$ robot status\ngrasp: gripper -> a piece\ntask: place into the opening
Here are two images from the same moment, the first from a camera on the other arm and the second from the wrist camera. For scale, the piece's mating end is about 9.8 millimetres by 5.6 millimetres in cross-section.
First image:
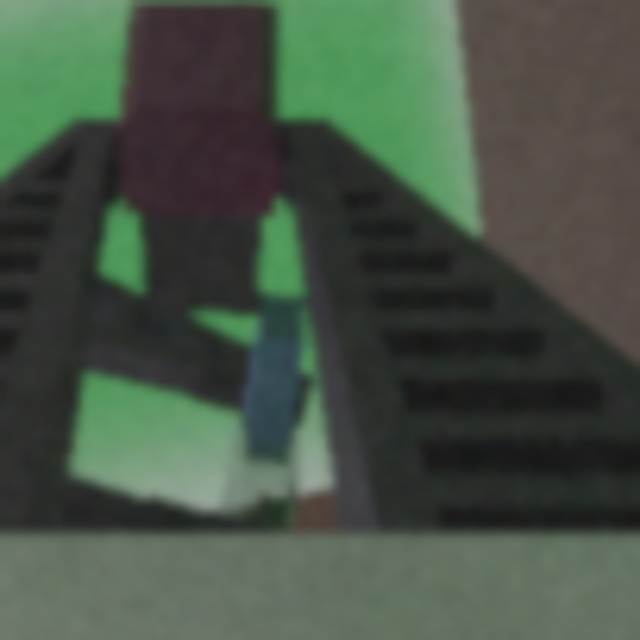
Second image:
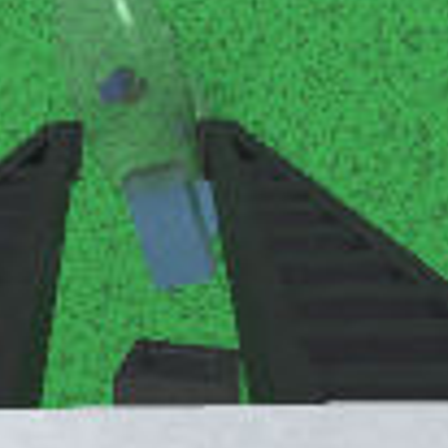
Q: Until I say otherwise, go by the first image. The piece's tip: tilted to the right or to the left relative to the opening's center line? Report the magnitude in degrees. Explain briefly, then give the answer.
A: Tip at (281, 316)
30 mm back along its center line: (259, 497)
If it were straight, that would be at (277, 450)
The difference has a component of 18.5 px to the left
At about 7.43 px/mm, that's 18.5 / 7.43 = 2.5 mm
Its back end leans asin(2.5 / 30) = 5° that way, so its tip points to the right
Answer: 5° right
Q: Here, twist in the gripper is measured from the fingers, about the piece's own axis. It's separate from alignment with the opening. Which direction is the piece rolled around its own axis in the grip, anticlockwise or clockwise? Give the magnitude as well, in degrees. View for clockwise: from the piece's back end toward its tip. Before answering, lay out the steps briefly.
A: Across its tip, its midline runs from (260, 314) to (303, 318)
Square in the fingers, that would run from (261, 311) to (302, 321)
So it's rolled about 13° clockwise
Answer: 13° clockwise
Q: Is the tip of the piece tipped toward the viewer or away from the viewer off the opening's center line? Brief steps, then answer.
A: Tip at (281, 316)
30 mm back along its center line: (259, 497)
If it were straight, that would be at (277, 450)
The difference has a component of 51.9 px toward the viewer
At about 6.44 px/mm, that's 51.9 / 6.44 = 8.1 mm
Its back end leans asin(8.1 / 30) = 16° that way, so its tip points away from the viewer
Answer: Away
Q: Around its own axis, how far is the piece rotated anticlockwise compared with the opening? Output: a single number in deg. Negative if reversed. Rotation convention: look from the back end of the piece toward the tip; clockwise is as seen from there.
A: 2
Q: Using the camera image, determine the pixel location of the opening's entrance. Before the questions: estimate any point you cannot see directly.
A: (204, 258)
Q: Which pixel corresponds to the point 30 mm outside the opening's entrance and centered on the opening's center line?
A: (207, 402)
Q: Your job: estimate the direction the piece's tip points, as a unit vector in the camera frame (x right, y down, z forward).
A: [0.08, -0.88, -0.47]
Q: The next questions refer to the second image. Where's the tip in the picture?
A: (187, 278)
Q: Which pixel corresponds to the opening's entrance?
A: (179, 360)
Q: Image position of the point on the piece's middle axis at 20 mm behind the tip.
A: (152, 167)
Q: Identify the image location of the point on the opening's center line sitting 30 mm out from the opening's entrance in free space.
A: (179, 179)
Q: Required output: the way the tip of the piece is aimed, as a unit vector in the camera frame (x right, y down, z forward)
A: [0.29, 0.93, 0.23]
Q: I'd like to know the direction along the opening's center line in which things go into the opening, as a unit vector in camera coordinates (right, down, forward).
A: [0.01, 0.97, 0.23]
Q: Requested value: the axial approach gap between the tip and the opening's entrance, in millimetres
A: 10.1
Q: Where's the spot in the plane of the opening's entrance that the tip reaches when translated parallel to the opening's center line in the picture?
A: (187, 335)
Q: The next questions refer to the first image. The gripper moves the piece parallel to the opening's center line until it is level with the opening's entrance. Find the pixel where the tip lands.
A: (283, 264)
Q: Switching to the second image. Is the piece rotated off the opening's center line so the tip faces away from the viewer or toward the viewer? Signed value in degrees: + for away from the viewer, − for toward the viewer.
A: 1
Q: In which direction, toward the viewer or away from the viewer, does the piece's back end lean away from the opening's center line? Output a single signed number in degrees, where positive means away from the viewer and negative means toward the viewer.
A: -1
